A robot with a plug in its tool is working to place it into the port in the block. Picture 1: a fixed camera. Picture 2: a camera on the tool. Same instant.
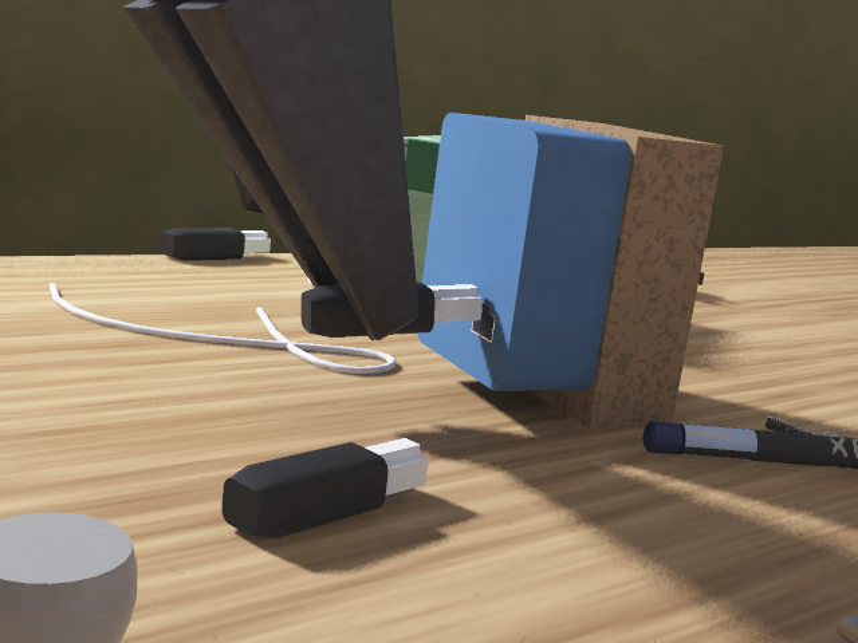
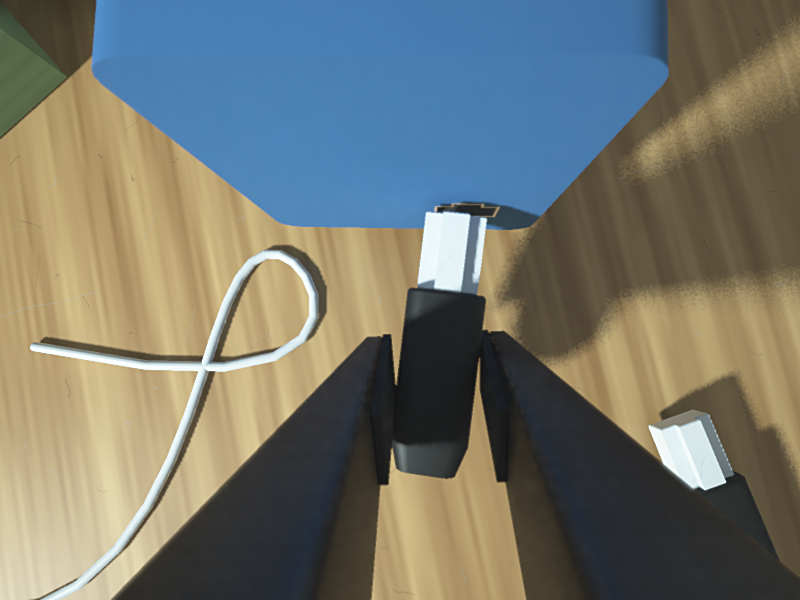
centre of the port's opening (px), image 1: (483, 323)
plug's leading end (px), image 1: (474, 304)
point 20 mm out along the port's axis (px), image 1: (421, 323)
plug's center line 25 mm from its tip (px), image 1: (393, 308)
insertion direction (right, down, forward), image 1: [0.90, 0.01, 0.44]
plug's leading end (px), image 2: (455, 216)
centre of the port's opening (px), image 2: (465, 211)
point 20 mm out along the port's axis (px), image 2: (464, 306)
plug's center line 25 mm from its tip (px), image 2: (440, 341)
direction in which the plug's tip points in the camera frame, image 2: [0.12, -0.99, -0.02]
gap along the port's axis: 0.002 m
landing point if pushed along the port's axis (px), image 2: (456, 204)
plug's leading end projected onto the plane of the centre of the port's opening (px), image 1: (482, 304)
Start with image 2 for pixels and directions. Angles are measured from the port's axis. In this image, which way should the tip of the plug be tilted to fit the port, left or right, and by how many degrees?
Left, 6 degrees
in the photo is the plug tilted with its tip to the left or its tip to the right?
right
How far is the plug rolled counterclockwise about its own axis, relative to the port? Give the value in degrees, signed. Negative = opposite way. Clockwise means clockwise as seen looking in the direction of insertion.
1
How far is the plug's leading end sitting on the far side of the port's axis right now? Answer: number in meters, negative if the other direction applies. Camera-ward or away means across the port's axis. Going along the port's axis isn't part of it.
-0.005
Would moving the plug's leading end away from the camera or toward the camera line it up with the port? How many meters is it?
away, 0.005 m
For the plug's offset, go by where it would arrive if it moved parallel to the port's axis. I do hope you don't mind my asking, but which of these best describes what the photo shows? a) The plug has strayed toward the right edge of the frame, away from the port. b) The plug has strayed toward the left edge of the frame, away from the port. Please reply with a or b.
b
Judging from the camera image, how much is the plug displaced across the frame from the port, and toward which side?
2 mm toward the left
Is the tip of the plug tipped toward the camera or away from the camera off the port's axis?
toward
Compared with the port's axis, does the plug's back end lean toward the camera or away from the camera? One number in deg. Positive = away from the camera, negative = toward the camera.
5
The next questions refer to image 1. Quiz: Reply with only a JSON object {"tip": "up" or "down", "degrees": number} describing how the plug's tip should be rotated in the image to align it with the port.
{"tip": "down", "degrees": 4}
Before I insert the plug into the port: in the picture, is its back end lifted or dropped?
Dropped
